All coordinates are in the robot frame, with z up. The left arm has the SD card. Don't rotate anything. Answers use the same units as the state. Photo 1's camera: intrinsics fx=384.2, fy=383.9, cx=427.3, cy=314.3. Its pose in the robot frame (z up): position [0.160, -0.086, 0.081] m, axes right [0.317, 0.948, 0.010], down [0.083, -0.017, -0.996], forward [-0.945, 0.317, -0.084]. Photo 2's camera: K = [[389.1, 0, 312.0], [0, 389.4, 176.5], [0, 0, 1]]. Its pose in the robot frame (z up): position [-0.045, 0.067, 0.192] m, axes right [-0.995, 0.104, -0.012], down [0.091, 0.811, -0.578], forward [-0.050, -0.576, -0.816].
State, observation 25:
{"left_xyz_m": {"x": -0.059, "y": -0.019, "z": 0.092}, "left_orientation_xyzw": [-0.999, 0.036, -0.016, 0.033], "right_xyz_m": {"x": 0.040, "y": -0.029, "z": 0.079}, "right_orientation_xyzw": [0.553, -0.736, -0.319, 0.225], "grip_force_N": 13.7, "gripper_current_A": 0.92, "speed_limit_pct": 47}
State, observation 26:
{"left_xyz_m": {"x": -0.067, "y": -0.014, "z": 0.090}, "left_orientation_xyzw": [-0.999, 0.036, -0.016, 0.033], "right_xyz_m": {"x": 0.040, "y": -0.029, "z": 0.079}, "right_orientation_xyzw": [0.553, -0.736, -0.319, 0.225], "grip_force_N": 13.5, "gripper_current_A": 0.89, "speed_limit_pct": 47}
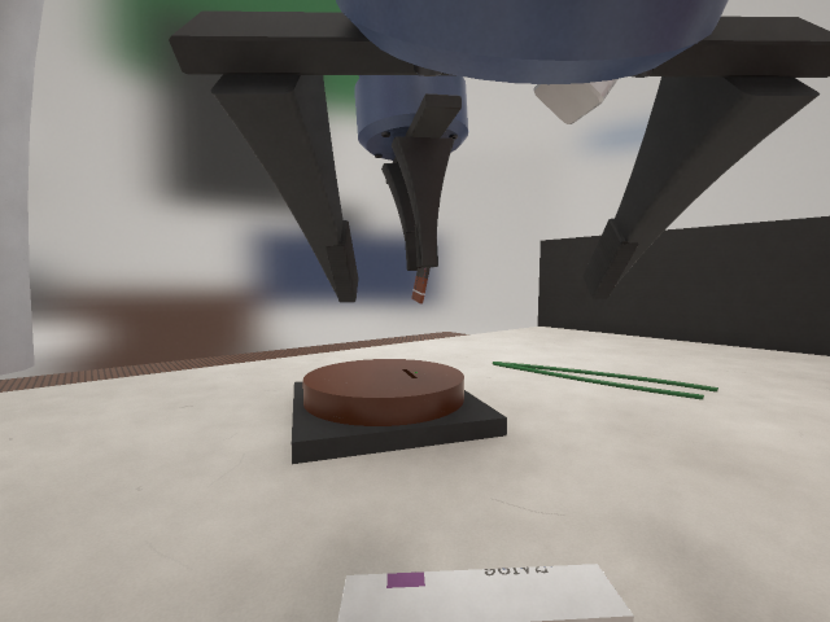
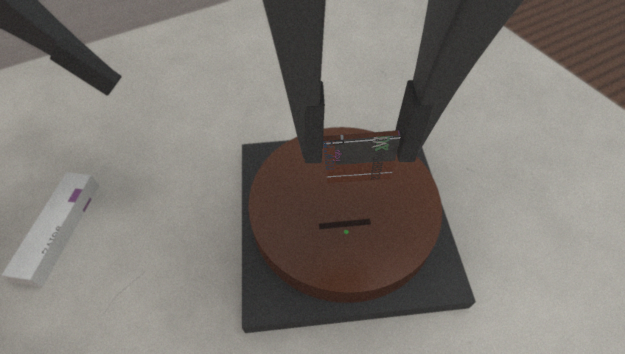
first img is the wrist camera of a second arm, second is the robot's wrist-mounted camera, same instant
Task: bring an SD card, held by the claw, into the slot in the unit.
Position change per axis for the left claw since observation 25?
{"x": -0.008, "y": 0.005, "z": -0.002}

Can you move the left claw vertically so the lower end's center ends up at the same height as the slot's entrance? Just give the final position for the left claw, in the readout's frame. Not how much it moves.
{"x": -0.067, "y": -0.014, "z": 0.045}

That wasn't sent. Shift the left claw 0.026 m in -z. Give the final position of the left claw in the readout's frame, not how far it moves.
{"x": -0.067, "y": -0.014, "z": 0.064}
